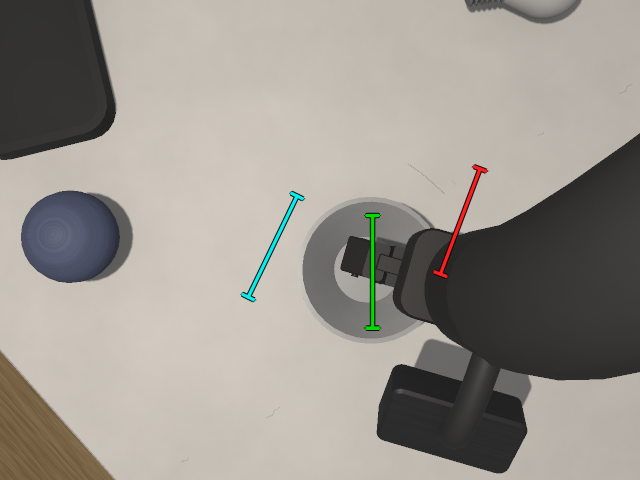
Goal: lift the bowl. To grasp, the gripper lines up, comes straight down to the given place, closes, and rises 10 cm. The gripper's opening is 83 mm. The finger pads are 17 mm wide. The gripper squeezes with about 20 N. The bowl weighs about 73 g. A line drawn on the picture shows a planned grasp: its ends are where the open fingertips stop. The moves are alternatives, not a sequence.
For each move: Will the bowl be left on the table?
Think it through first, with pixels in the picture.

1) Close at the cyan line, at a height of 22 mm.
Open fingertips: (248, 297) and (297, 196)
Way in: clear.
Between the pads: nothing. They close 11 mm to the side of it.
Answer: Yes.

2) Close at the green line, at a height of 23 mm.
Open fingertips: (372, 328) and (372, 215)
Way in: a finger hits the bowl at (387, 204).
Answer: Yes.
